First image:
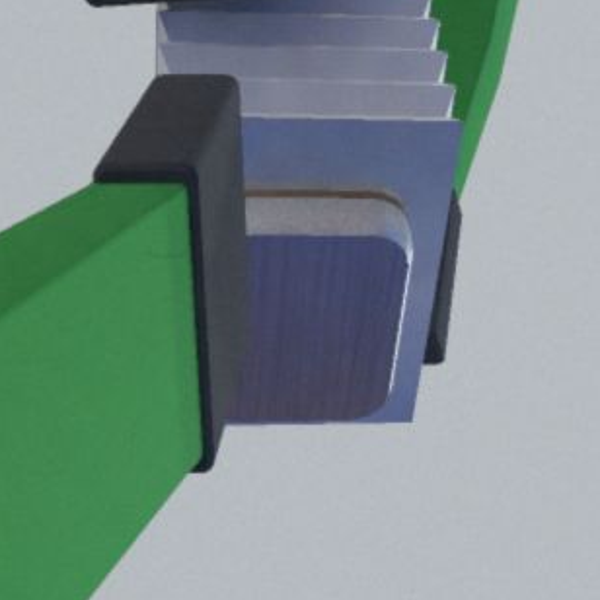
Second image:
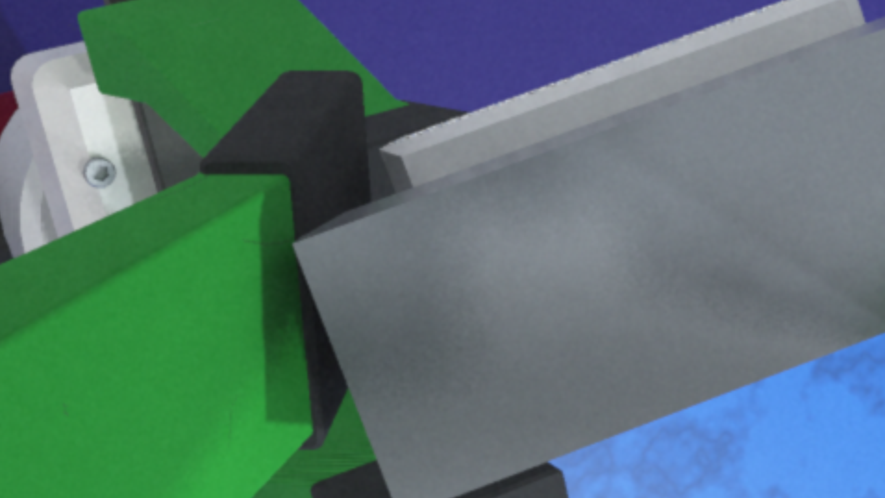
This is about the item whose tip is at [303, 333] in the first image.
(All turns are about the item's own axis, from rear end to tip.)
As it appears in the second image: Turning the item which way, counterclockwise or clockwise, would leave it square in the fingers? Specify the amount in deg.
clockwise, 20°

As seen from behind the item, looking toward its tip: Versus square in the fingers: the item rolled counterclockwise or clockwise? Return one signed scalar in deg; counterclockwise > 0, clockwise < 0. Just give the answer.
20

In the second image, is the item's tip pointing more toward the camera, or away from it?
away

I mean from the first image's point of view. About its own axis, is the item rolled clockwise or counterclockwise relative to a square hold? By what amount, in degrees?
clockwise, 20°
